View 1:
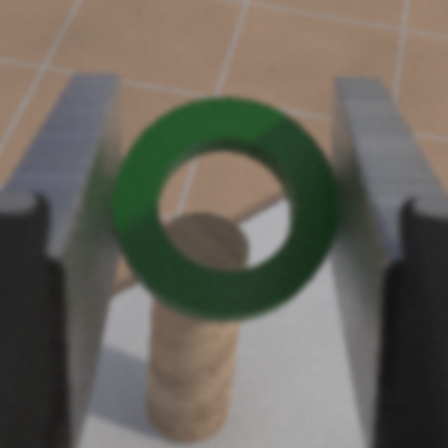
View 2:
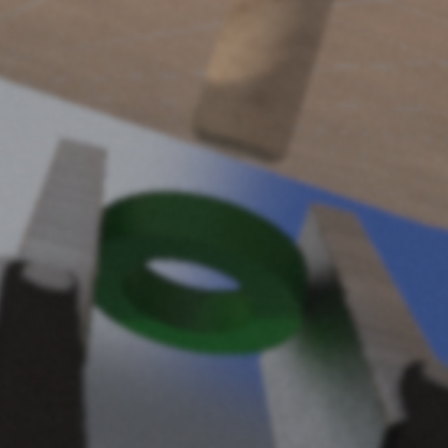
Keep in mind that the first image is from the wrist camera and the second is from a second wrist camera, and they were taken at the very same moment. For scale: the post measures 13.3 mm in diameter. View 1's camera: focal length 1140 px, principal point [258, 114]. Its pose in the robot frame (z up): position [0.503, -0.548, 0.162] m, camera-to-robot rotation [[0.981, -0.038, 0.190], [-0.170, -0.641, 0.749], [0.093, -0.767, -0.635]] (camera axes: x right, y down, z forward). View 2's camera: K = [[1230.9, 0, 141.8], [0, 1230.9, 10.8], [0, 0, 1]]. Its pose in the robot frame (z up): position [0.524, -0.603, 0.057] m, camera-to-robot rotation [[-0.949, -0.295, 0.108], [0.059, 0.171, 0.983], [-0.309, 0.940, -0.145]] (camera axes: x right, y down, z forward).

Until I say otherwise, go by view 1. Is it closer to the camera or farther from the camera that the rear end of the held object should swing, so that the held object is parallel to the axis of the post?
farther
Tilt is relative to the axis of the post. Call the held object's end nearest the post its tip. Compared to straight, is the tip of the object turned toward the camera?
No
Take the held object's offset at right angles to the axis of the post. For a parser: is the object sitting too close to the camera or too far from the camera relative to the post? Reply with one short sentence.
It is too close to the camera.
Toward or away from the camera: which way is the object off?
Toward the camera
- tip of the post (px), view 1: [202, 239]
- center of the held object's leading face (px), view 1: [223, 214]
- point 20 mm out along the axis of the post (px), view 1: [212, 131]
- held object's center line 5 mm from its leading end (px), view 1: [226, 205]
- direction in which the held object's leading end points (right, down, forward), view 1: [-0.10, 0.31, 0.95]
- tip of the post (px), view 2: [235, 151]
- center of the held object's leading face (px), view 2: [198, 253]
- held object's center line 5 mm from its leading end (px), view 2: [190, 289]
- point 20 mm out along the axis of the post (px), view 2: [188, 300]
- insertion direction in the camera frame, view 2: [0.31, -0.94, 0.14]
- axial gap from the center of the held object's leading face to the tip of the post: 13.8 mm
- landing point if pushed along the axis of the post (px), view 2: [231, 145]
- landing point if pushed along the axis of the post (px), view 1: [216, 288]
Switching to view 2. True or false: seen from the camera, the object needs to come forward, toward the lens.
False
